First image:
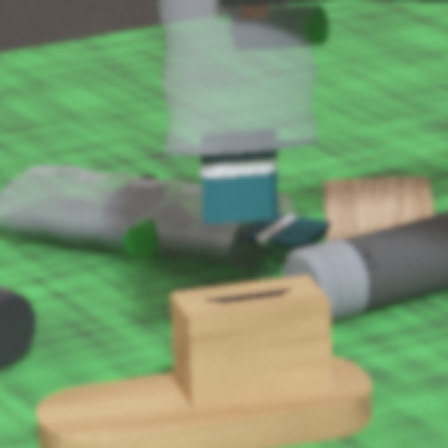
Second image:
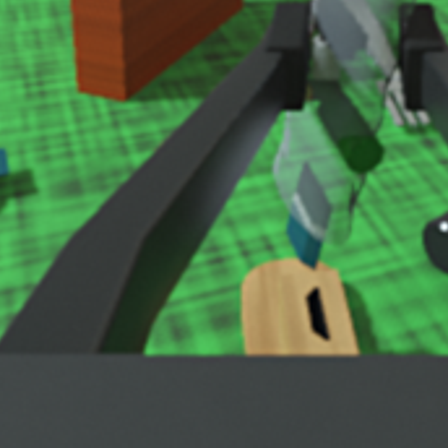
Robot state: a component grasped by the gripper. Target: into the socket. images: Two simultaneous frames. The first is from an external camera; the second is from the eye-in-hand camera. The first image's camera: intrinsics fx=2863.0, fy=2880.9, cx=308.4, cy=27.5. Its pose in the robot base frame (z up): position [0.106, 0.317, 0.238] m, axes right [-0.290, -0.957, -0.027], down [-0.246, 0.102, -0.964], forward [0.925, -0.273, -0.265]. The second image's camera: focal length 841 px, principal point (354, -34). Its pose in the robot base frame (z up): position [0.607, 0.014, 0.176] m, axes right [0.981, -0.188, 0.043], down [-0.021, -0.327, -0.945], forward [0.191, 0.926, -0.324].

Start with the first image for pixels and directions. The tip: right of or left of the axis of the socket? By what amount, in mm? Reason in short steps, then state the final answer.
Tip at (243, 220), socket at (249, 296)
Gap along the axis ≈ 18.1 mm
Pushed straight in, it lands at (246, 305)
Its miss has a component of 3.2 px left
Scale that way ≈ 4.94 px/mm
Offset = 3.2 / 4.94 = 0.6 mm
Final answer: left, 0.6 mm
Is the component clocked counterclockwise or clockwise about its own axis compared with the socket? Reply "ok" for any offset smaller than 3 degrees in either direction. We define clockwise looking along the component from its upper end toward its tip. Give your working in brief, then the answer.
Across its tip, its midline runs from (208, 223) to (279, 216)
Matched to the socket, that would run from (205, 222) to (282, 217)
So it's rolled about 12° counterclockwise
Final answer: counterclockwise
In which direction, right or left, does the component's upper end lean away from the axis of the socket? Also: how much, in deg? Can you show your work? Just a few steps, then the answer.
Tip at (243, 220)
30 mm back along its center line: (240, 70)
If it were straight, that would be at (238, 75)
The difference has a component of 1.6 px right
At about 5.05 px/mm, that's 1.6 / 5.05 = 0.3 mm
Its upper end leans asin(0.3 / 30) = 1° that way, so its tip points left
Final answer: right, 1 degree
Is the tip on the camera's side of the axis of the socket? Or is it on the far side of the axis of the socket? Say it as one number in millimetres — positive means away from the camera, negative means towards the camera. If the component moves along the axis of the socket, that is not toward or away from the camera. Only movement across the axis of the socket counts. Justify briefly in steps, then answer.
The first image: tip at (243, 220), socket at (249, 296)
The second image: tip at (297, 246), socket at (316, 312)
Let g be the gap along the axis, d the offset away from the first image's camera, and s the offset to the right in the first image
s ≈ -0.6 mm
In the first image it looks 15.2 mm out along the axis: 0.94 g + 0.35 d = 15.2
In the second image it looks -4.9 mm across the axis (right is positive): 1.0 d - 0.09 s = -4.9
Solving: g = 18.0 mm, d = -5.0 mm
Final answer: -5.0
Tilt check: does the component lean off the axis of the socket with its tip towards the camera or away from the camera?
towards
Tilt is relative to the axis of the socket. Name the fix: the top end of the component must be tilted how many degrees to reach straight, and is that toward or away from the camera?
11 degrees toward the camera
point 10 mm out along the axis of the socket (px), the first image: (248, 250)
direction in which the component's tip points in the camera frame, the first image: [0.02, 1.00, 0.08]
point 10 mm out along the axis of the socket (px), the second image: (317, 278)
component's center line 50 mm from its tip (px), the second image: (346, 58)
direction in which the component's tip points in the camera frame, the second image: [-0.23, 0.91, 0.34]
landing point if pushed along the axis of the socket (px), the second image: (296, 309)
